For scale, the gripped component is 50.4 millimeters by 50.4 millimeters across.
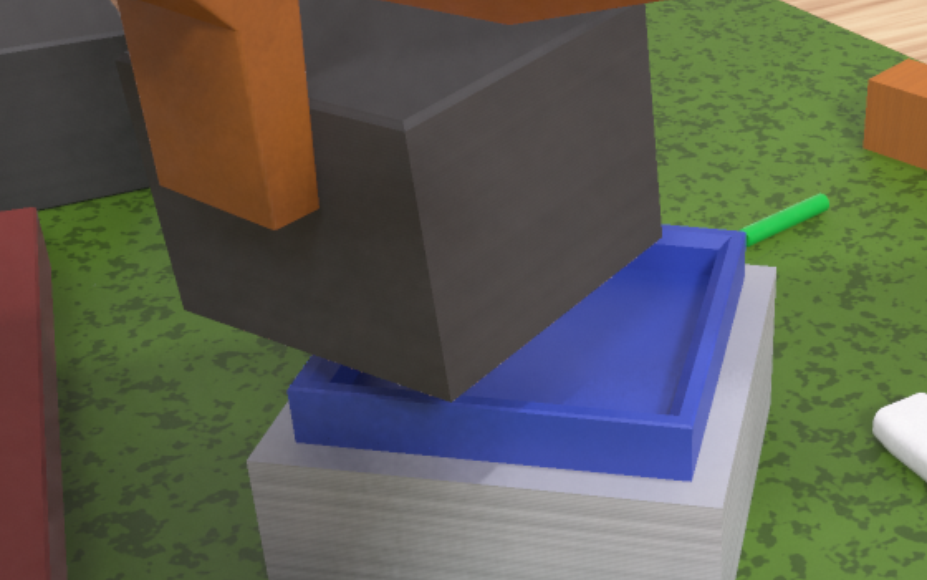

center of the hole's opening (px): (539, 301)
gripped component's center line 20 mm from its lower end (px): (412, 158)
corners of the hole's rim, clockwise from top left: (433, 214), (718, 239), (668, 407), (325, 374)
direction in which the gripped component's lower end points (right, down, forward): [0.02, 0.86, 0.52]
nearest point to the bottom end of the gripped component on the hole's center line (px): (535, 233)
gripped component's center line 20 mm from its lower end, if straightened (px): (421, 157)
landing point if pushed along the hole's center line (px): (439, 347)
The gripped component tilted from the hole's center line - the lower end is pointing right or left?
right
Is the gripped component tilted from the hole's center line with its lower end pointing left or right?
right
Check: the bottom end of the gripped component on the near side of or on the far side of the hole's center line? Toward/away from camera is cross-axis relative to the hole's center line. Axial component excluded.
near side
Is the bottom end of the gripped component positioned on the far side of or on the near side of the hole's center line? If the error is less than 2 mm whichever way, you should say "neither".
near side
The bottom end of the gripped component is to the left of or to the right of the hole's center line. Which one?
left
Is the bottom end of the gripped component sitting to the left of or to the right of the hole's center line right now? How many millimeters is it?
left, 16.2 mm
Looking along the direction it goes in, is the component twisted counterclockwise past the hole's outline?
No.
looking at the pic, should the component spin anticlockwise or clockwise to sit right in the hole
anticlockwise
